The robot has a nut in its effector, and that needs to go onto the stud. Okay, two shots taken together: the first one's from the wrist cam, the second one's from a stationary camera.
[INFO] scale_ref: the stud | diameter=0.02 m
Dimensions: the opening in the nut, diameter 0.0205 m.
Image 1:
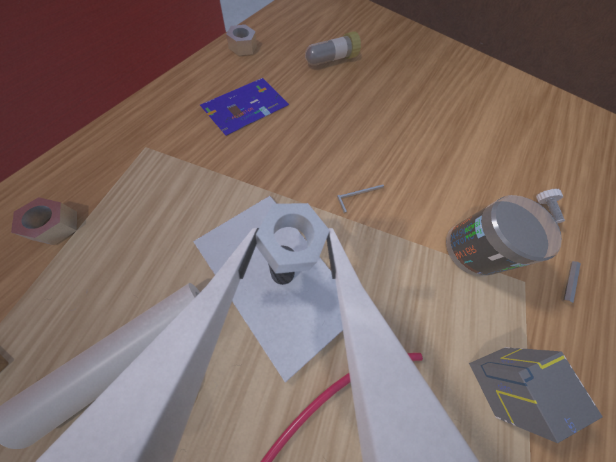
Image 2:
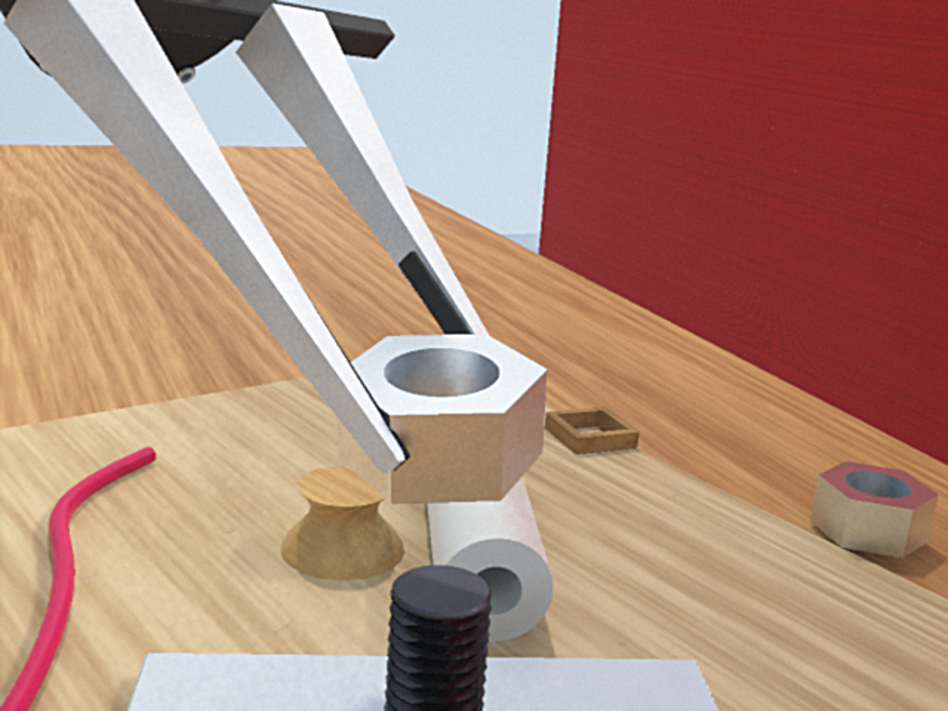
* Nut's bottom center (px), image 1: [289, 243]
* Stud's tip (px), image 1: [282, 258]
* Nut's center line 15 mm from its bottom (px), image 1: [293, 233]
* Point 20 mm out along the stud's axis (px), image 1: [282, 249]
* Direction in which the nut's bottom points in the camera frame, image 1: [-0.21, 0.39, 0.90]
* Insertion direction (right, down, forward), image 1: [-0.09, 0.38, 0.92]
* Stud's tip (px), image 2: [441, 588]
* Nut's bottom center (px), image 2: [441, 456]
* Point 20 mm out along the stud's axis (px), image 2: [448, 493]
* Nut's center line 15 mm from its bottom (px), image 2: [441, 381]
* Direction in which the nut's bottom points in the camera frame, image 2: [-0.01, 0.91, 0.41]
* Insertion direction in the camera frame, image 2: [-0.07, 0.95, 0.31]
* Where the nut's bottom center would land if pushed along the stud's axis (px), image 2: [432, 597]
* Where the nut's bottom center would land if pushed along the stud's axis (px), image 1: [288, 258]

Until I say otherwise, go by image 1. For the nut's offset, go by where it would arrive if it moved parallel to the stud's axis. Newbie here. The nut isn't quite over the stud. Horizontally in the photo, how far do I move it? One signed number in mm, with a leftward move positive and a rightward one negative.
+3.9 mm

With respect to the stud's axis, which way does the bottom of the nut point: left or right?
Left

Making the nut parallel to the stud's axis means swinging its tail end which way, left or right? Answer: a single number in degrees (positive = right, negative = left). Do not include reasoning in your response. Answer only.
-7

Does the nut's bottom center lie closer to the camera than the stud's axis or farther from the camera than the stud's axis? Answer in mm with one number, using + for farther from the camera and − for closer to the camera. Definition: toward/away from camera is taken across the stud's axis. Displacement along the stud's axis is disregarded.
0.6

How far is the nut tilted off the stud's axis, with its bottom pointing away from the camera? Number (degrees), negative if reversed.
-1
